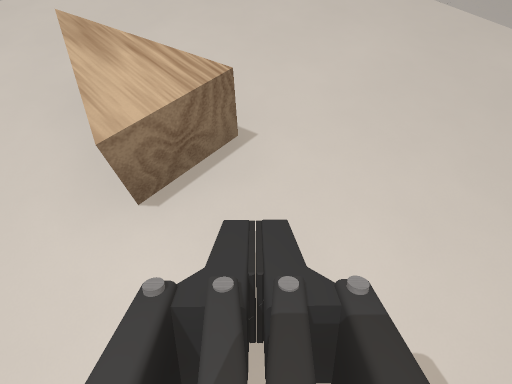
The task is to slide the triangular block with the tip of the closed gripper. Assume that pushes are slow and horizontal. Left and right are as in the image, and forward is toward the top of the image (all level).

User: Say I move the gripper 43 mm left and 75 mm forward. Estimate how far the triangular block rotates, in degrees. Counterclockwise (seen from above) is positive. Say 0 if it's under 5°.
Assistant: 8

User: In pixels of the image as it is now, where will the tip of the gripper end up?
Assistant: (171, 109)
